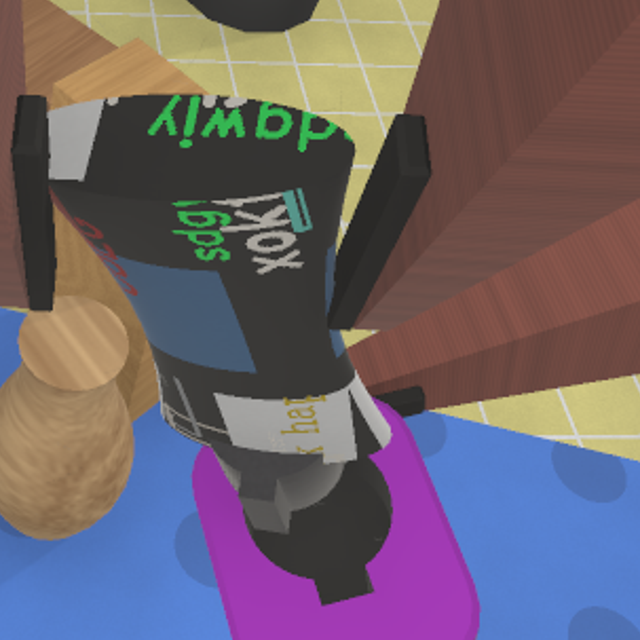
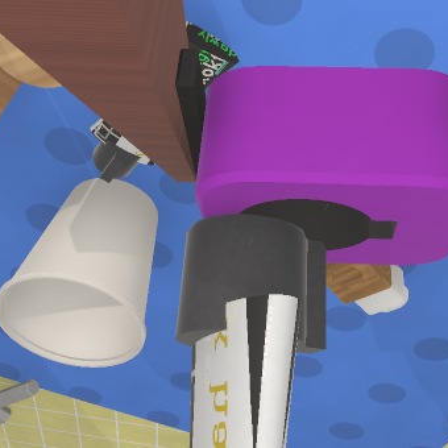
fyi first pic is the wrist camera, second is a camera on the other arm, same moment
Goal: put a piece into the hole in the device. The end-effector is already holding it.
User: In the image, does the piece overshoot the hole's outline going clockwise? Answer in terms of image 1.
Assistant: Yes.
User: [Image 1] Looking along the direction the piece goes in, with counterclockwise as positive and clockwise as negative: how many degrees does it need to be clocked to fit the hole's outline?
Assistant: 25°
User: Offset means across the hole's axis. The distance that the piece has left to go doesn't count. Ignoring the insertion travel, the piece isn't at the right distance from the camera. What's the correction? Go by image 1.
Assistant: Bring it closer to the camera.
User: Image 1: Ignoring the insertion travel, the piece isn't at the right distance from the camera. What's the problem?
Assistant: It's too far from the camera.
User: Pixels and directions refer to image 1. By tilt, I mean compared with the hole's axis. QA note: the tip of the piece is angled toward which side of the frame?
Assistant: Right
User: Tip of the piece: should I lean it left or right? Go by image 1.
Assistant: Left.
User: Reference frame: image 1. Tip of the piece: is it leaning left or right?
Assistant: Right.
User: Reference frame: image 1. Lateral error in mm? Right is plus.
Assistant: -2.7 mm
